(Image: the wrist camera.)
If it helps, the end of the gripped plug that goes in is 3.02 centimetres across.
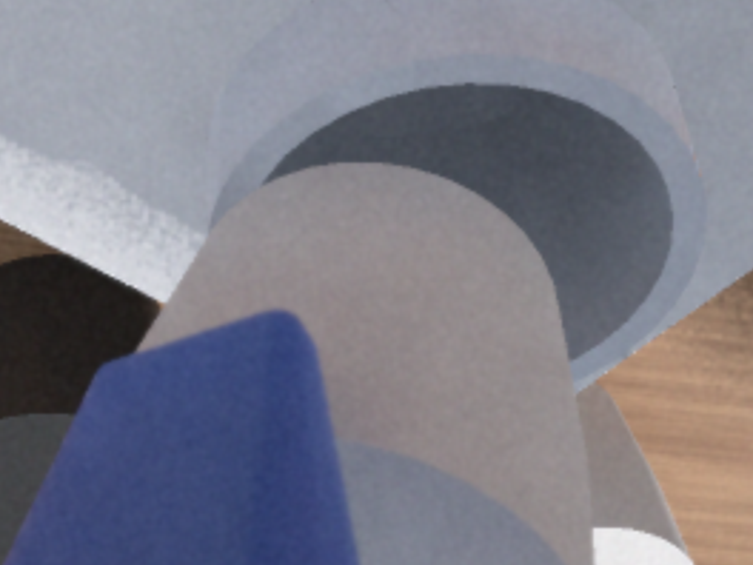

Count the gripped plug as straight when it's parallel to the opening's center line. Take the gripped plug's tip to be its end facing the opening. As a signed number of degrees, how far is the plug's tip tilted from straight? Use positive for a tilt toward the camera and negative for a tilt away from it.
-10.7°
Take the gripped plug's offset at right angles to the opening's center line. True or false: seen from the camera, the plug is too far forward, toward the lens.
False
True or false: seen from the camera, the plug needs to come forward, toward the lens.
True
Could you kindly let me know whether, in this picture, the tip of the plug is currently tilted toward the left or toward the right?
The tip is tilted toward the right.
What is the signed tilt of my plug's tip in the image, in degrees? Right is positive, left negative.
9.0°
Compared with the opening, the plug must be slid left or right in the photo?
Right
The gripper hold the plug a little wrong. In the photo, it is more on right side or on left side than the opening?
Left side
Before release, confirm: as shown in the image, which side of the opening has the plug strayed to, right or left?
Left
